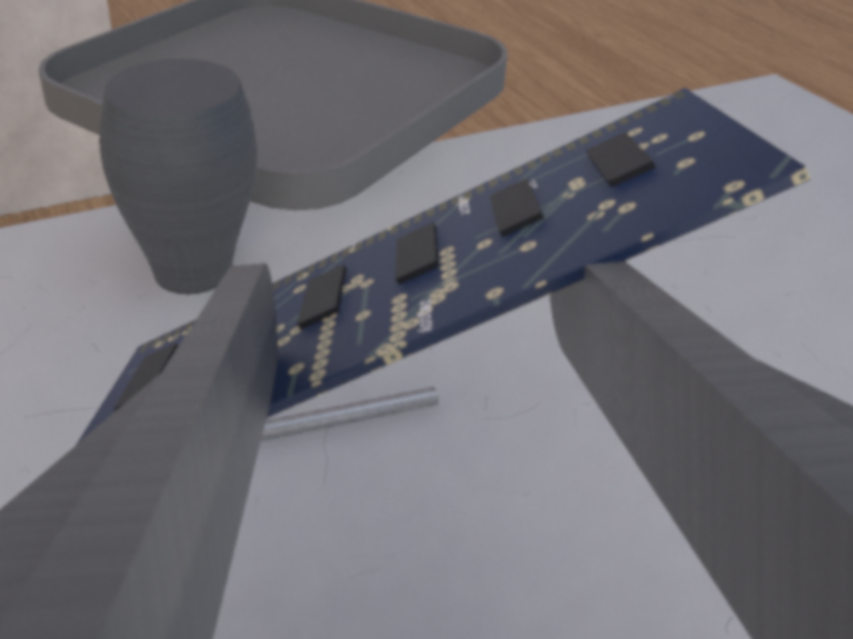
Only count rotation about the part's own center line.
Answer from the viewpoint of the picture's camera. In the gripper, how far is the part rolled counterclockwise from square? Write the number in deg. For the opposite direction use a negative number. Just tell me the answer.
23
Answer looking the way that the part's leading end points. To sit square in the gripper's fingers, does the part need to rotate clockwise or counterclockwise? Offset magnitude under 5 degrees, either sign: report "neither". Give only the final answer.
Clockwise
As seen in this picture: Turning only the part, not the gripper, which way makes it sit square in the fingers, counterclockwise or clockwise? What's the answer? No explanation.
Clockwise
